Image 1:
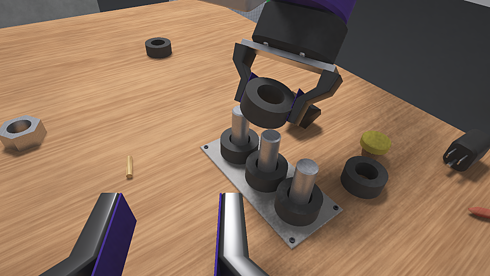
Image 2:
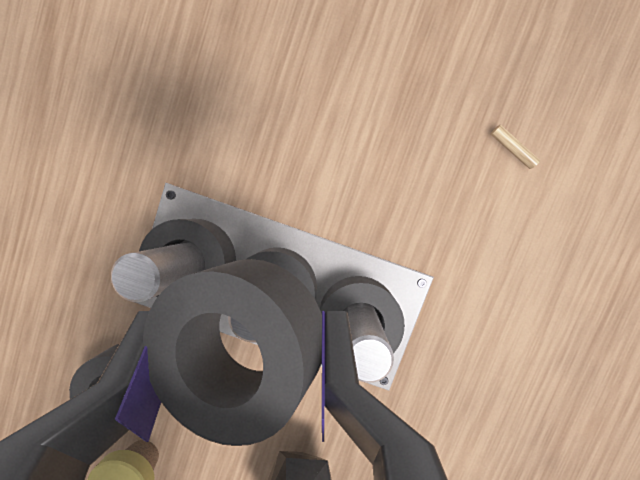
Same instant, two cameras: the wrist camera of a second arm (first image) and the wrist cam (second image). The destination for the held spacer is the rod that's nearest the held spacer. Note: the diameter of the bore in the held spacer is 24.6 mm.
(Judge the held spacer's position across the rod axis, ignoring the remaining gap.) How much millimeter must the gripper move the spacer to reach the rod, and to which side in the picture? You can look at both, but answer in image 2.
8.1 mm to the left
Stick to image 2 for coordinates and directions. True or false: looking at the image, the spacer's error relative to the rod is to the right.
True
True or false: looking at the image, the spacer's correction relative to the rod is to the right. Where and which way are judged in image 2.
False
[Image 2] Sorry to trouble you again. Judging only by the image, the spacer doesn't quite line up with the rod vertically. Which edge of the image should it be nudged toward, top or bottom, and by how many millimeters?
Bottom, 5.4 mm
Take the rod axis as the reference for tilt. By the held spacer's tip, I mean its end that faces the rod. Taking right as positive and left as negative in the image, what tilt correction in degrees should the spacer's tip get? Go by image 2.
-14°
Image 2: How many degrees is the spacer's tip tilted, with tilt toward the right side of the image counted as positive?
14°
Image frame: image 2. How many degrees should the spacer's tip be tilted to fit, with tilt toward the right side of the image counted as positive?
-14°
